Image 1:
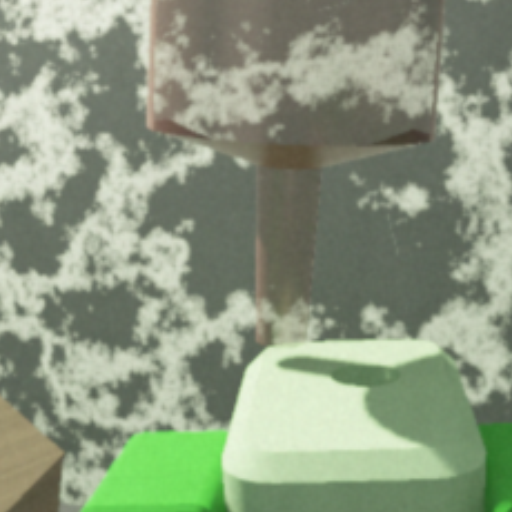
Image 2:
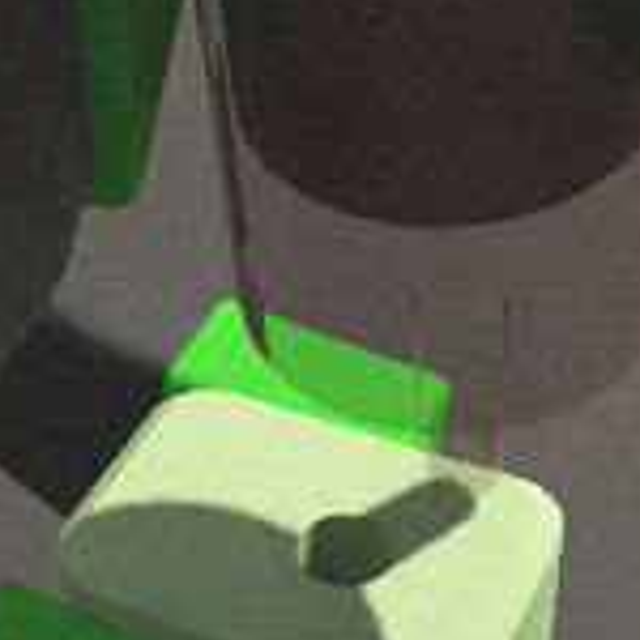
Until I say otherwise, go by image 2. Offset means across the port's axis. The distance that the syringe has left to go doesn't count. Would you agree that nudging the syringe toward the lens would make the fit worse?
No
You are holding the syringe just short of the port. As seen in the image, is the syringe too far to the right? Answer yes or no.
Yes
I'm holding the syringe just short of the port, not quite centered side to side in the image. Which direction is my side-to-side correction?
Leftward.
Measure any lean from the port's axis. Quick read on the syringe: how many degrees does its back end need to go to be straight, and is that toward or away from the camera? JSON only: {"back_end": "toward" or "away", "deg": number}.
{"back_end": "away", "deg": 5}
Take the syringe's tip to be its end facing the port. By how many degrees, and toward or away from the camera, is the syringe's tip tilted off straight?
5 degrees, away from the camera.
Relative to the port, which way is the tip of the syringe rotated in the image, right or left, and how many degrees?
Right, 3 degrees
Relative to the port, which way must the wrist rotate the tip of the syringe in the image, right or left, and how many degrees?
Left, 3 degrees
